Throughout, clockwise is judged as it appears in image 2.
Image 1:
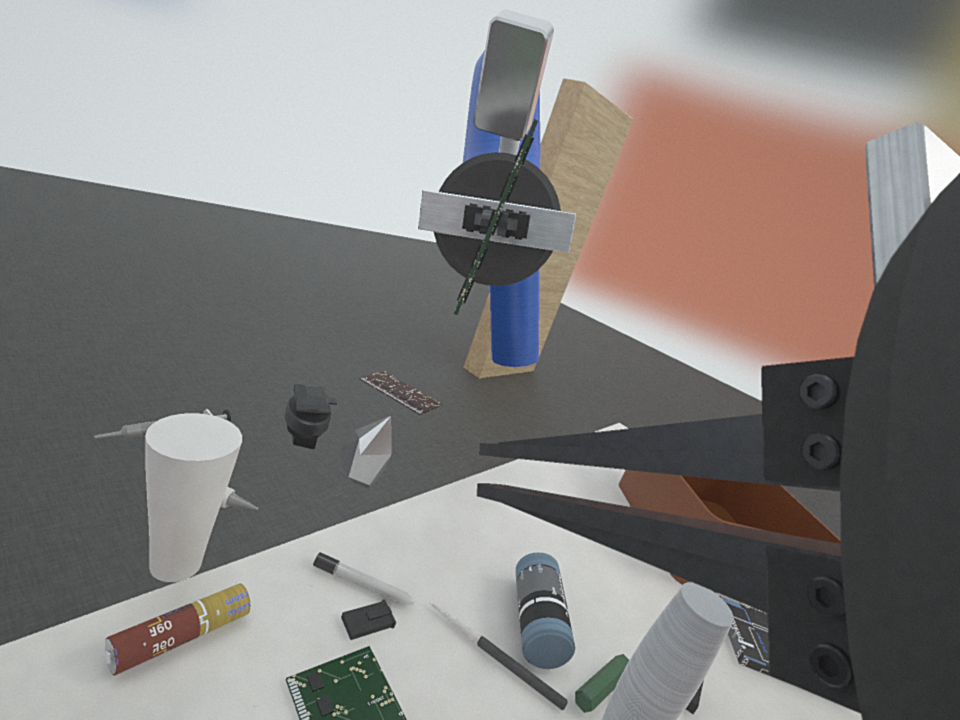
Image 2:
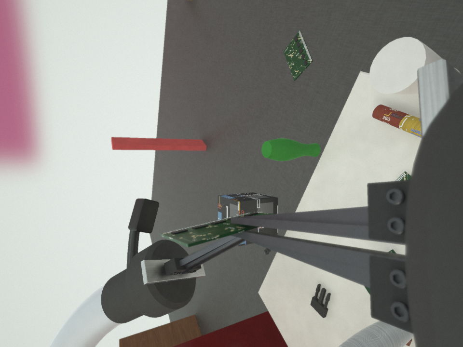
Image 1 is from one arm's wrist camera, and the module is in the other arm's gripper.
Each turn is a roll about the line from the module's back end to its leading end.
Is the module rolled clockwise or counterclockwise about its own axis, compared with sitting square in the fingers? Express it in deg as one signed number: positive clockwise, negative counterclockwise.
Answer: -14
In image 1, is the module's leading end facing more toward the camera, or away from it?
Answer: Toward
